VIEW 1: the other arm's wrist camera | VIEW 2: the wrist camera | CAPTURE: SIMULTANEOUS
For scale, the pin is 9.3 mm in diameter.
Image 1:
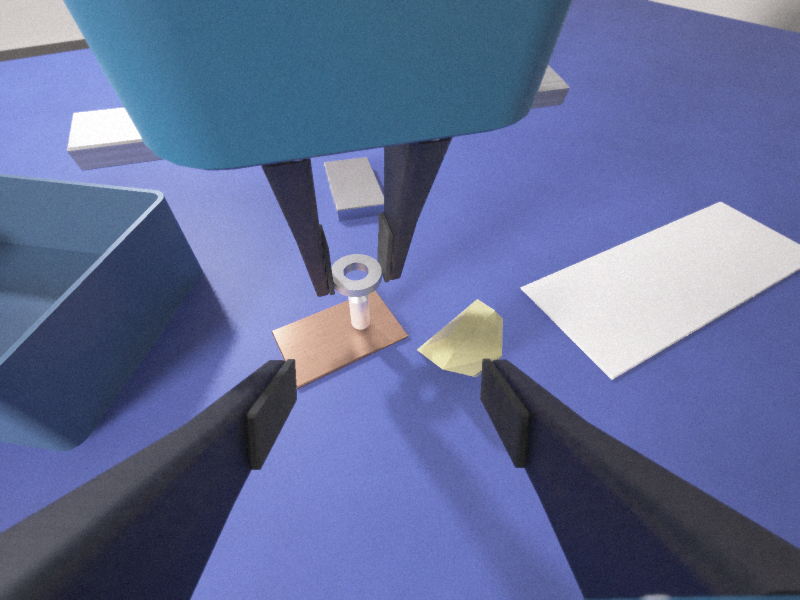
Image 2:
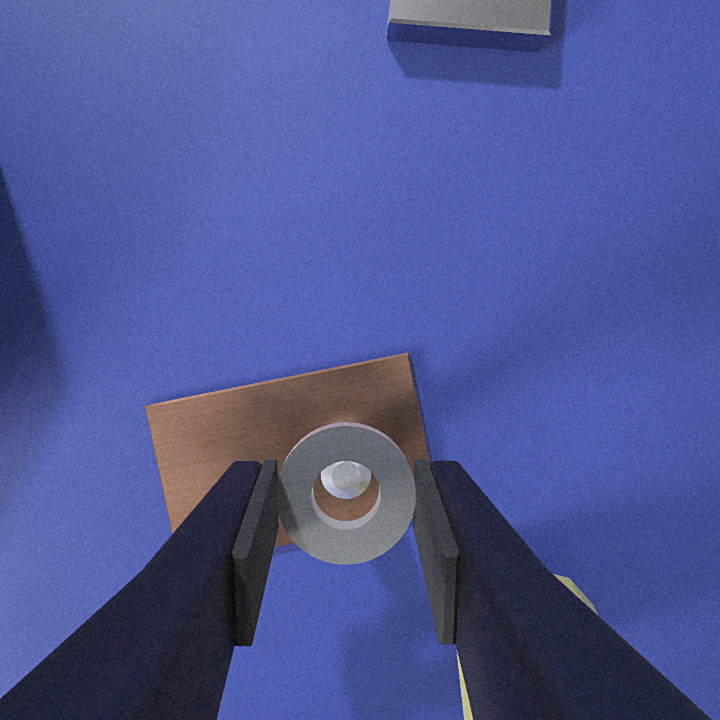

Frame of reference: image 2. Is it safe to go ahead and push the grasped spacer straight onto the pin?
Yes. It's lined up and straight, so guide it straight on.
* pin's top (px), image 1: (358, 293)
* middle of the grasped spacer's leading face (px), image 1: (356, 278)
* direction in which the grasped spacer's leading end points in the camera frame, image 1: [-0.02, 0.66, 0.75]
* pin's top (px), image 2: (346, 476)
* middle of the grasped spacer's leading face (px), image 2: (346, 488)
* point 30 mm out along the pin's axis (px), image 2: (346, 524)
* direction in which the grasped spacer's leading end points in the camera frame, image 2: [-0.03, -0.04, 1.00]
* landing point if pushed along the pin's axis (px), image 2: (346, 476)
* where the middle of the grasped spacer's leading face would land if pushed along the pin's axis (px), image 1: (358, 293)
